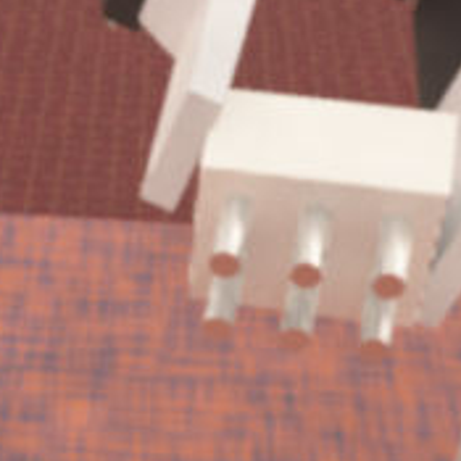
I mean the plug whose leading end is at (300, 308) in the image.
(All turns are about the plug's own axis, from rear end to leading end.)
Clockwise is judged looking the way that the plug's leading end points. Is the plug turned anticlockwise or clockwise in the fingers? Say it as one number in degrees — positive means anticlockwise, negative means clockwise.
-18

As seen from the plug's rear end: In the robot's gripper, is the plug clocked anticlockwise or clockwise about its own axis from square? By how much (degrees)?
Clockwise, 18°
